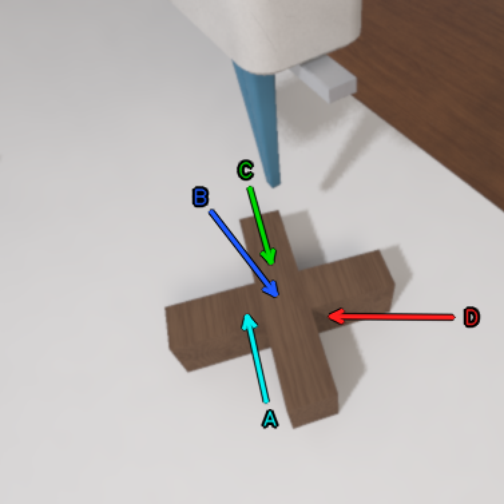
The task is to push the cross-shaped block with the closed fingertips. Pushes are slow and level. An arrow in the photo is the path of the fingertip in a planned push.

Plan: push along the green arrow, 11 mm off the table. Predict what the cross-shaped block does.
It slides along with almost no turn.
